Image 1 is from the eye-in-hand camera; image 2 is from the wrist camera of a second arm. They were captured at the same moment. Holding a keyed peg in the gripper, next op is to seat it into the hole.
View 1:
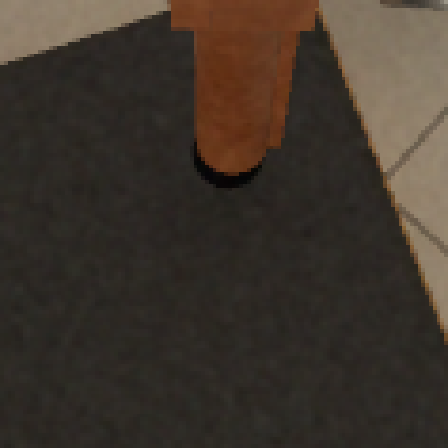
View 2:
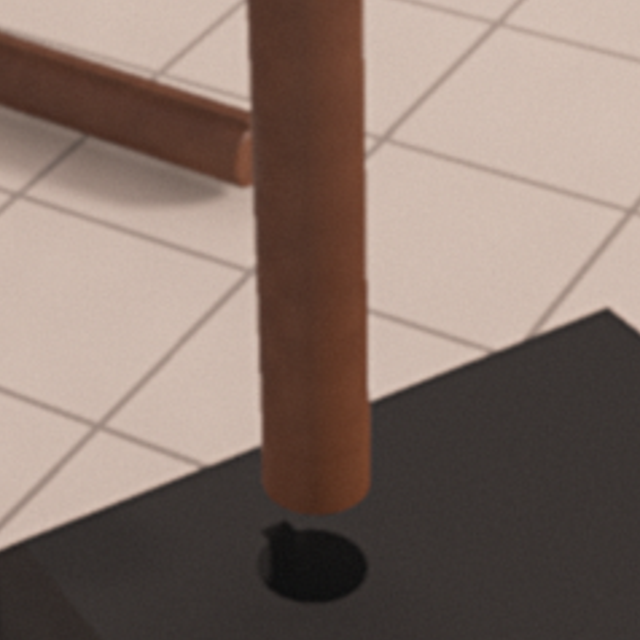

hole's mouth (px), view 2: (312, 565)
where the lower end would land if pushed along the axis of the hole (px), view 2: (316, 560)
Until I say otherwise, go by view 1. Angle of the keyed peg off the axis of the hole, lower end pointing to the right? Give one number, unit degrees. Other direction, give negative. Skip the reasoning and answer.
-1
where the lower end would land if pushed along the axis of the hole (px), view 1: (232, 156)
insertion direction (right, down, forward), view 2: [0.06, 0.88, 0.46]
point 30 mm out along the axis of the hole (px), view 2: (309, 252)
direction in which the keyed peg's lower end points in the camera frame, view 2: [0.07, 0.89, 0.45]
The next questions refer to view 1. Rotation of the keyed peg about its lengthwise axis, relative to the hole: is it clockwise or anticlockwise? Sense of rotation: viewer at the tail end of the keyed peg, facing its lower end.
clockwise
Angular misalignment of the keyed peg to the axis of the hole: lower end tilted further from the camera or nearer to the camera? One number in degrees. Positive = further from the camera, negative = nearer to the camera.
0
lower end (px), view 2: (316, 483)
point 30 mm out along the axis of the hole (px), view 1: (226, 73)
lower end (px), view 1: (232, 138)
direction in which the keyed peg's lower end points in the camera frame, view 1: [-0.02, 0.46, 0.89]
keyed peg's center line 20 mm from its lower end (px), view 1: (235, 83)
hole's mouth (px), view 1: (228, 152)
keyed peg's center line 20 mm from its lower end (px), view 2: (311, 269)
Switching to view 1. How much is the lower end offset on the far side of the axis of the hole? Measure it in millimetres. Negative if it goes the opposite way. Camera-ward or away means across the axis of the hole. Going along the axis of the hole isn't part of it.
-0.6
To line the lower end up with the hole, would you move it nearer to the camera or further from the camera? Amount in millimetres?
0.6 mm further
